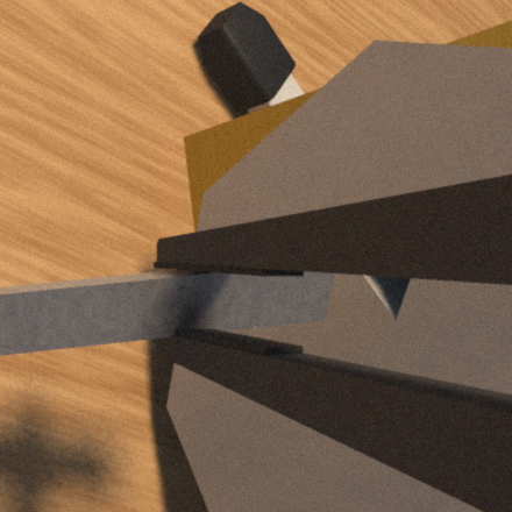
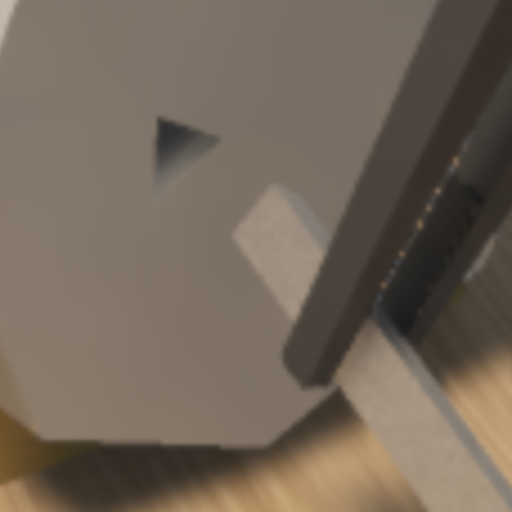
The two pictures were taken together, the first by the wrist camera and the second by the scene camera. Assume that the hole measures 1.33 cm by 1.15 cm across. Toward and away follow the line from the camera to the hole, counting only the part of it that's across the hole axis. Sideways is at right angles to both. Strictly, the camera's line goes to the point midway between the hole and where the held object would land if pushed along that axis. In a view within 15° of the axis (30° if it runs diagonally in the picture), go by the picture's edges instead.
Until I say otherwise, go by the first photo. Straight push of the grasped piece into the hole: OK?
Not yet. Tilt the grasped piece's rear end 4.1° up in the image and 28.4° towards the camera, pivoting on its tip. Twist it 10.0° counterclockwise, as seen from its rear end. Shift the grasped piece 0.6 mm up in the image. Then slide it straight in.
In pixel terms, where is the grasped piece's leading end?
(321, 279)
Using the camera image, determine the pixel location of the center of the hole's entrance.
(388, 273)
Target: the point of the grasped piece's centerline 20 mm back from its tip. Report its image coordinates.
(193, 292)
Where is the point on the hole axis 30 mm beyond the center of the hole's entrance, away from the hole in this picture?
(266, 276)
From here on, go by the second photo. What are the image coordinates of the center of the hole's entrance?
(177, 153)
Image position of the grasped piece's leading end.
(268, 204)
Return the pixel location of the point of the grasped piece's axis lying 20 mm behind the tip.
(356, 326)
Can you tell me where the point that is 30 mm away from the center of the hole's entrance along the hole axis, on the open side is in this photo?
(328, 247)
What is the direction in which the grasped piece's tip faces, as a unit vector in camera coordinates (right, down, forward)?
[-0.52, -0.78, 0.35]
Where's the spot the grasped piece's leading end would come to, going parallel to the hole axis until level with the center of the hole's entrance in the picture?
(181, 150)
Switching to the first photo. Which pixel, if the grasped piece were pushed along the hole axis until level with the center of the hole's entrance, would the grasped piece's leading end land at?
(390, 277)
